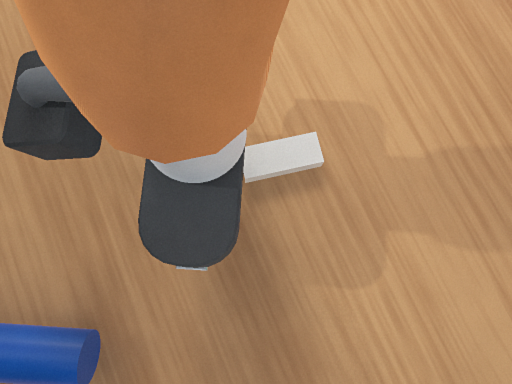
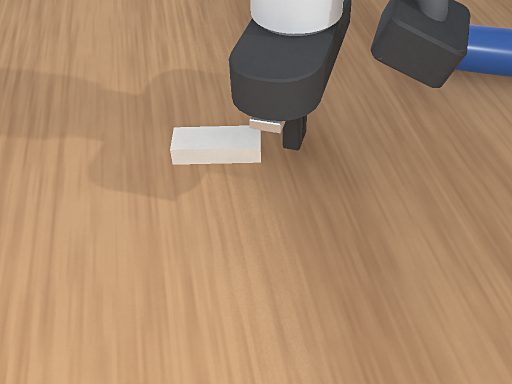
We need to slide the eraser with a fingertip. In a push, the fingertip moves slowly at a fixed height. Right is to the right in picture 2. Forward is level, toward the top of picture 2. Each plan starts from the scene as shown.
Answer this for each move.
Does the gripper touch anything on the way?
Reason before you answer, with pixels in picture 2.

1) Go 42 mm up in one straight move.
Path of the gripper's tip: (294, 139) to (295, 84)
Height above the table: 5 mm to 47 mm
Nothing is in the way.
Answer: No.

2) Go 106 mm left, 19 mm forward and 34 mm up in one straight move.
Path of the gripper's tip: (294, 139) to (124, 83)
Height above the table: 5 mm to 39 mm
After 15 mm, a finger hits the eraser at (260, 136).
Answer: Yes.

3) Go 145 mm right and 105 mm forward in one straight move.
Path of the gripper's tip: (294, 139) to (477, 46)
Height above the table: 5 mm to 5 mm
After 115 mm, a finger hits the plastic rod at (429, 51).
Answer: Yes.
